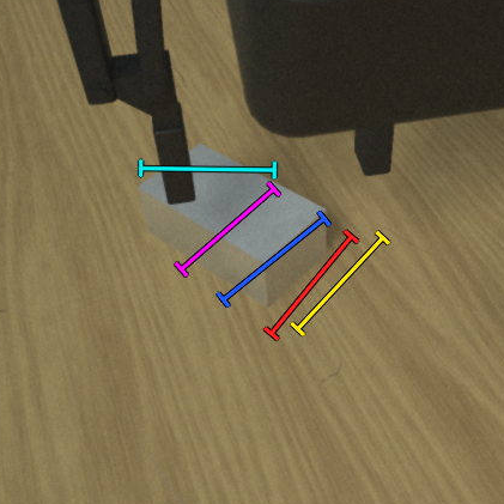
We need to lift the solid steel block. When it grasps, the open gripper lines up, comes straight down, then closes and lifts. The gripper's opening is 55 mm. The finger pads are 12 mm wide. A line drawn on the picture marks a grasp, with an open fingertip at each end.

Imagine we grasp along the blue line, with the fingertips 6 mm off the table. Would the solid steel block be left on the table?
No
